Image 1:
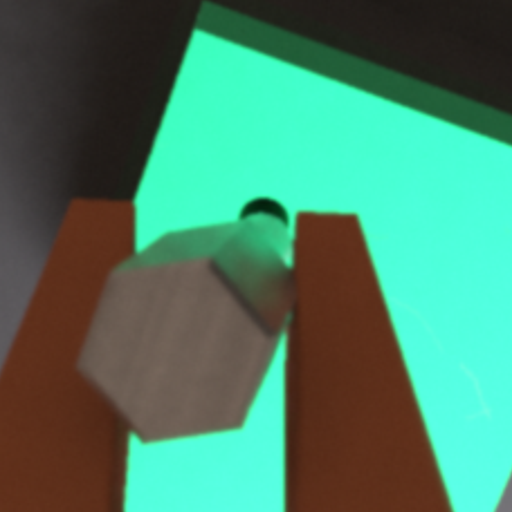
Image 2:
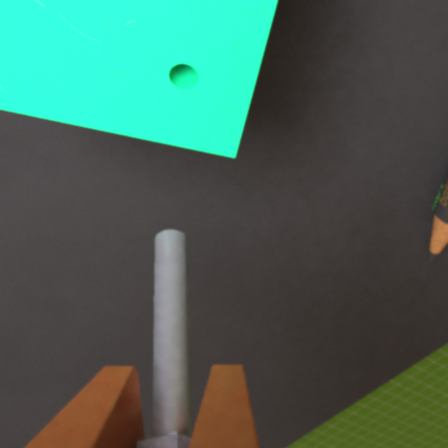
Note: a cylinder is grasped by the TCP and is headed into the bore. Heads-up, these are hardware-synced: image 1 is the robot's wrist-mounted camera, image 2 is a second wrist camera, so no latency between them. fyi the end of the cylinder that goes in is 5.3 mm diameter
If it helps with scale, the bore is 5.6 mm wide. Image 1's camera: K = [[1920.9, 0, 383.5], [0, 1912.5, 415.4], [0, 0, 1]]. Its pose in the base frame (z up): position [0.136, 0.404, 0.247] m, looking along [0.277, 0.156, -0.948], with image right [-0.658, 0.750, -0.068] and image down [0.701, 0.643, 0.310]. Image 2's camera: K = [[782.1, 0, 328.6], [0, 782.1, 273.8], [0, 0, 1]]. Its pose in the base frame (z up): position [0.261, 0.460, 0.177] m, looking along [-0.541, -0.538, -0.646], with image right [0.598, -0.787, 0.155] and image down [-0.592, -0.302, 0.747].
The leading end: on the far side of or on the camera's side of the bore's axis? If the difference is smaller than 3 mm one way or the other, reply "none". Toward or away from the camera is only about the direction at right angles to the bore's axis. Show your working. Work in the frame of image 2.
Image 2: leading end at (171, 236), bore at (183, 76)
Image 1: leading end at (262, 243), bore at (263, 222)
Let g be the gap along the axis, d the offset away from image 2's camera, and s the offset to the right in image 2
s ≈ 2.0 mm
In image 2 it looks 25.9 mm out along the axis: 0.55 g + 0.83 d - 0.01 s = 25.9
In image 1 it looks 1.9 mm out along the axis: 0.26 g - 0.93 d - 0.25 s = 1.9
Solving: g = 35.9 mm, d = 7.5 mm
Answer: Far side

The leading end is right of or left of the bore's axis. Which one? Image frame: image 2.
Right

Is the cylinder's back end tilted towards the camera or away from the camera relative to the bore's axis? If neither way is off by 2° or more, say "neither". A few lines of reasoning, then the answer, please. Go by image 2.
If it were straight, the cylinder would be seen about 45° from end-on
It's seen about 54° from end-on
Its back end leans 54 - 45 = 9° away from the camera, so its leading end points towards the camera
Answer: Away
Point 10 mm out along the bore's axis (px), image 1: (262, 247)
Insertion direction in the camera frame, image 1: [-0.05, -0.35, 0.93]
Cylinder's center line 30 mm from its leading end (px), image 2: (171, 402)
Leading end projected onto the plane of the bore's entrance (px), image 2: (189, 109)
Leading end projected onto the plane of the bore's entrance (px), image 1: (266, 152)

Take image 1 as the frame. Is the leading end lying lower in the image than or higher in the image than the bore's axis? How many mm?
Higher, 7.5 mm

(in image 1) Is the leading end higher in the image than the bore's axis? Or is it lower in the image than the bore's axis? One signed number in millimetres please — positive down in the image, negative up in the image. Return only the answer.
-7.5
